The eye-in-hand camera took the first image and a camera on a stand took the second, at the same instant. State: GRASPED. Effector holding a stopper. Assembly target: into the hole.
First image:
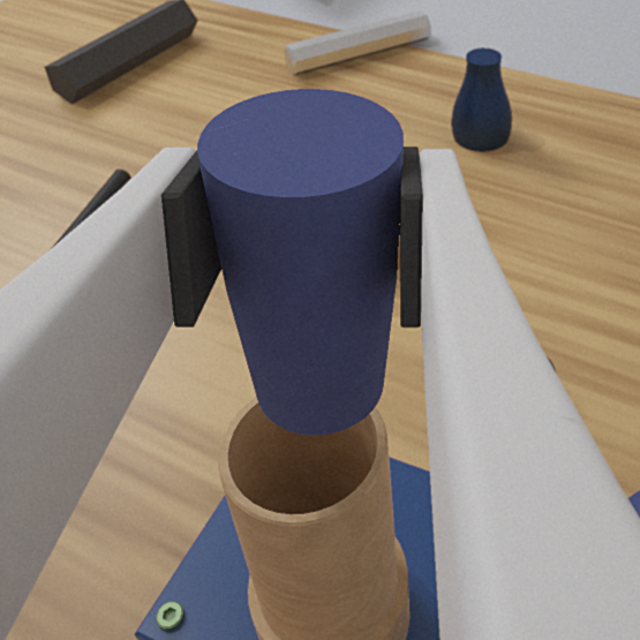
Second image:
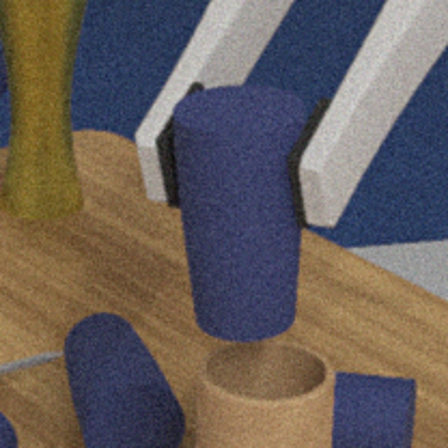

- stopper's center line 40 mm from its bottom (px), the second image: (239, 130)
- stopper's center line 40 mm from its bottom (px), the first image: (304, 167)
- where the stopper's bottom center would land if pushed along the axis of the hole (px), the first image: (327, 429)
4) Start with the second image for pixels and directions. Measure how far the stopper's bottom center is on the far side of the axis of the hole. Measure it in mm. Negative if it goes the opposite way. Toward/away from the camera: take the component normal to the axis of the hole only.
-1
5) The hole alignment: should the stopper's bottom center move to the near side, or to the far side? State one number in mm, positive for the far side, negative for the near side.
1
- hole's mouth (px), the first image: (303, 444)
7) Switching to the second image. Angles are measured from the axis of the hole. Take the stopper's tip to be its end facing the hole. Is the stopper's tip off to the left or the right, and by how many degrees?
The right, 3.2°
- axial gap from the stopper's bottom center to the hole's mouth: 12 mm
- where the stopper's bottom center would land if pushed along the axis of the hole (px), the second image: (243, 372)
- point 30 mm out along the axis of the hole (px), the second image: (271, 232)
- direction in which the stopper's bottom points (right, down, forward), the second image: [0.03, 0.93, 0.37]
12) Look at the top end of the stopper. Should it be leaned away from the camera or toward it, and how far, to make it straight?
Away from the camera, 1.9 degrees
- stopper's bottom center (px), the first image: (320, 382)
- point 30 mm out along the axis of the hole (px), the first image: (279, 317)
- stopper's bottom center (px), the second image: (245, 317)
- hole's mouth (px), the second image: (266, 369)
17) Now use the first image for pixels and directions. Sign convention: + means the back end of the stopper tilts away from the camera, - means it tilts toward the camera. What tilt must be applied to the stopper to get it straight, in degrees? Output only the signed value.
-2.3
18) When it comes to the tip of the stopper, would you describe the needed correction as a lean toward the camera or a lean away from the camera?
Away
